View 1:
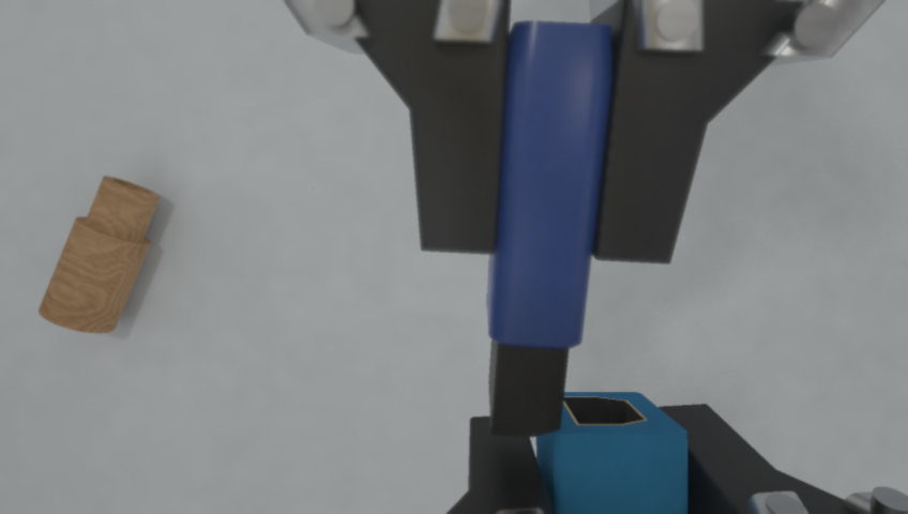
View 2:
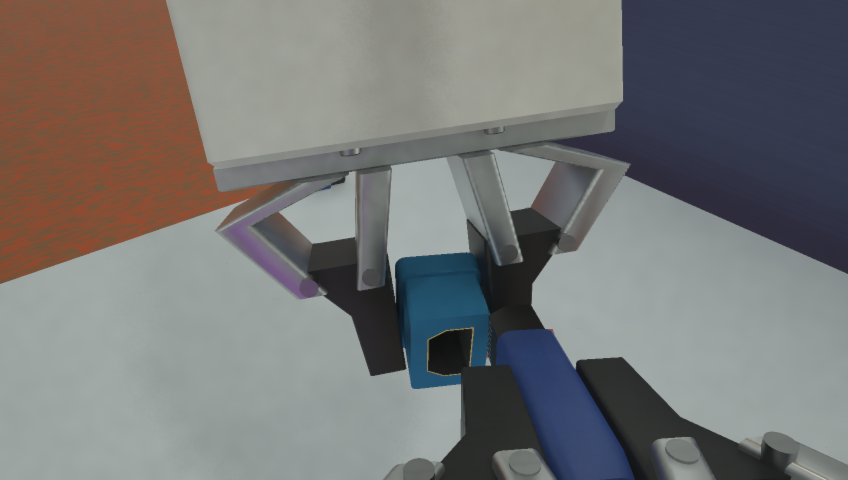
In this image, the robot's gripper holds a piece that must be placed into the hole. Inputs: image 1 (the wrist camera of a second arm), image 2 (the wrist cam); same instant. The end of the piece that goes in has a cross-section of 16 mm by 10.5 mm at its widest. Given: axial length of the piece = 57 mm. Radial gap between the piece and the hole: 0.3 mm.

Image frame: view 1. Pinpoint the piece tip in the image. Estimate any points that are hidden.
(522, 409)
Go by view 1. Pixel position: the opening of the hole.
(602, 410)
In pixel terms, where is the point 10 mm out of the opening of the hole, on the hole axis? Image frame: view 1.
(601, 352)
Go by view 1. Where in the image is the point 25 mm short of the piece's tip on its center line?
(535, 259)
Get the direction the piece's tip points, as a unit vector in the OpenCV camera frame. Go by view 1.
[-0.05, 0.96, 0.26]
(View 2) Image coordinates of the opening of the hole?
(449, 353)
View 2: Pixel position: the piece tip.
(508, 333)
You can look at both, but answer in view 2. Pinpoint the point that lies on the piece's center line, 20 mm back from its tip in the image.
(529, 381)
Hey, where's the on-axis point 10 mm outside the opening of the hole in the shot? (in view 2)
(457, 383)
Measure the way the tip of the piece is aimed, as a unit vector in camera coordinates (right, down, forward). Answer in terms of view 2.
[-0.08, -0.36, 0.93]
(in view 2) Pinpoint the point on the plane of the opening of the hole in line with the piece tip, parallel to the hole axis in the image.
(506, 327)
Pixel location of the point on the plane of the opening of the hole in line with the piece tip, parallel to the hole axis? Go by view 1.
(522, 422)
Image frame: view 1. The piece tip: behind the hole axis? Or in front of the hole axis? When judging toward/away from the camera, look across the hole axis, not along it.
In front
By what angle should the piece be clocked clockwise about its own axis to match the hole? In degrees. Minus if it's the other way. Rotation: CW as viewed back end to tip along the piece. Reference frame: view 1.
0
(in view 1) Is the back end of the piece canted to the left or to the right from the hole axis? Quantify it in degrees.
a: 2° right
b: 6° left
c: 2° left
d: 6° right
d
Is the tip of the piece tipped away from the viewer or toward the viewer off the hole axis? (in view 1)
Away
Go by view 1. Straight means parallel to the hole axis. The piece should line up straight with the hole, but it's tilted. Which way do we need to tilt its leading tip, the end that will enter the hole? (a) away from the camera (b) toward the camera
b
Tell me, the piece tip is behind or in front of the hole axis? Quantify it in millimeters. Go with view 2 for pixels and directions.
In front, 3.2 mm
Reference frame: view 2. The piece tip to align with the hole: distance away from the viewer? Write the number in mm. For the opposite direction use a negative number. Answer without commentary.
+3.2
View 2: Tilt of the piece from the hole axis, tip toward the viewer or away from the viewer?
Away
